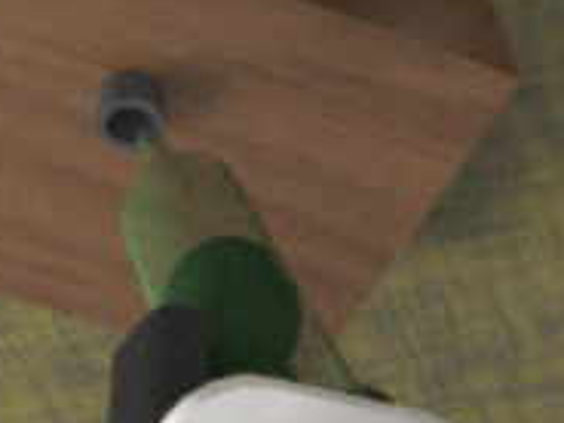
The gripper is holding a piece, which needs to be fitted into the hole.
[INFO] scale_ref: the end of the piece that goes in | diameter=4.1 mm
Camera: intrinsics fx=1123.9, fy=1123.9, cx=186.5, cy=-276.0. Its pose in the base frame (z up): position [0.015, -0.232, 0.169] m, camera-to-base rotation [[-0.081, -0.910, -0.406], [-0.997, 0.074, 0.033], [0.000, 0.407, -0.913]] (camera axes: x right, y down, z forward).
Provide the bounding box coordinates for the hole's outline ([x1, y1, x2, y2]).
[105, 106, 154, 144]
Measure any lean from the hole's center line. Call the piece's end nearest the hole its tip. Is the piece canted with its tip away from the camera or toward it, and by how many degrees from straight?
Tip away from the camera, 20°
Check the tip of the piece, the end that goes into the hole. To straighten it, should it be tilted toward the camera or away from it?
Toward the camera
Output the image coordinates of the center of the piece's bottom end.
(148, 135)
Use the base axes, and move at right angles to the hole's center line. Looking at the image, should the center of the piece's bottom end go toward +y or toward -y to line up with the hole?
+y
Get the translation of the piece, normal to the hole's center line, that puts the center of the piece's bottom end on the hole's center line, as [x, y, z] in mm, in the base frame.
[-4.6, 3.5, 0.0]
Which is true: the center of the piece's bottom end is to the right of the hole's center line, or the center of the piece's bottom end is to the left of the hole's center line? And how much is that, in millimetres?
right, 2.8 mm
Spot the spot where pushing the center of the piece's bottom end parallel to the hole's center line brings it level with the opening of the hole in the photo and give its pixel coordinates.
(149, 101)
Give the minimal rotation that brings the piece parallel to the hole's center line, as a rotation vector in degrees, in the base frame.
[-15, -18, 0]
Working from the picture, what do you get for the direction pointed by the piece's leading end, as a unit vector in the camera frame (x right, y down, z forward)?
[-0.24, -0.08, 0.97]
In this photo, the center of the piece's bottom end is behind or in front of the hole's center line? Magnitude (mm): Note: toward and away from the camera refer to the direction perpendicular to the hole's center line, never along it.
in front, 5.0 mm
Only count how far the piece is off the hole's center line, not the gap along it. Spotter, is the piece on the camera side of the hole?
Yes
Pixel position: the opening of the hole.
(130, 125)
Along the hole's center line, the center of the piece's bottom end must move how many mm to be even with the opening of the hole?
7.1 mm
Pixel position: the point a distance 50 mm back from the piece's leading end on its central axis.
(244, 341)
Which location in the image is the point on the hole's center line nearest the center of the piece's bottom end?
(127, 160)
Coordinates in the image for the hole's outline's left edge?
(105, 124)
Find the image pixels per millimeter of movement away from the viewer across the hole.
4.9
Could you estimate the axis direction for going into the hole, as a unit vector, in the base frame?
[0.00, 0.00, -1.00]
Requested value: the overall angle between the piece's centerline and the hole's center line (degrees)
24°
